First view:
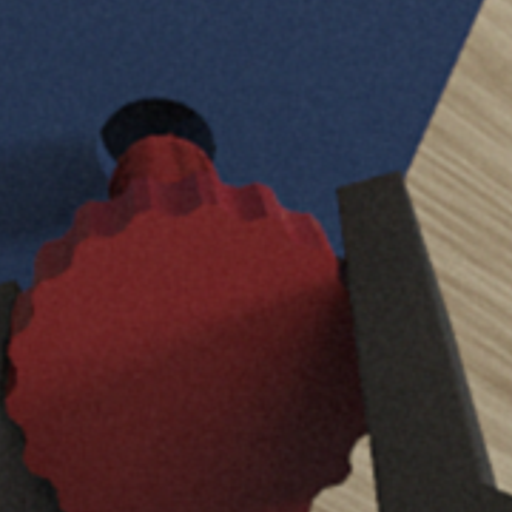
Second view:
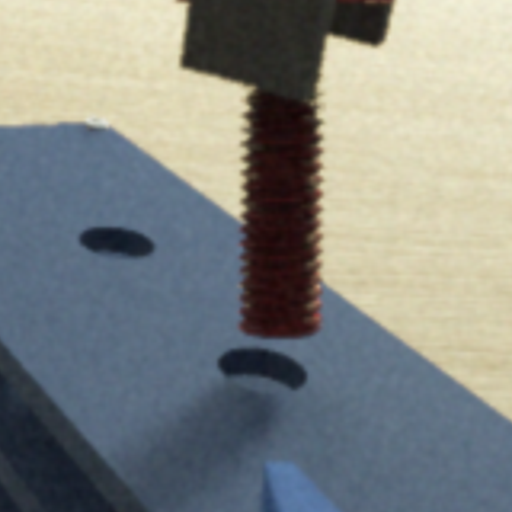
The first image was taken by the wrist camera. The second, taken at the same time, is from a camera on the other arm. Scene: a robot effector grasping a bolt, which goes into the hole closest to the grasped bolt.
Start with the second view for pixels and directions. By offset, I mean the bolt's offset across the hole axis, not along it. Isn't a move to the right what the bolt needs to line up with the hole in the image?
No
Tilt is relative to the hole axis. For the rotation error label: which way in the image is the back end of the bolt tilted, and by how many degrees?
Left, 11°
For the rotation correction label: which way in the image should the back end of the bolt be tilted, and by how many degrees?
Right, 11°
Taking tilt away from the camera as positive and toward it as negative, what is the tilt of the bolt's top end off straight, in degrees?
+12°
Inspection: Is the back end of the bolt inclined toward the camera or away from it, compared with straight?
The back end is inclined 12° away from the camera.
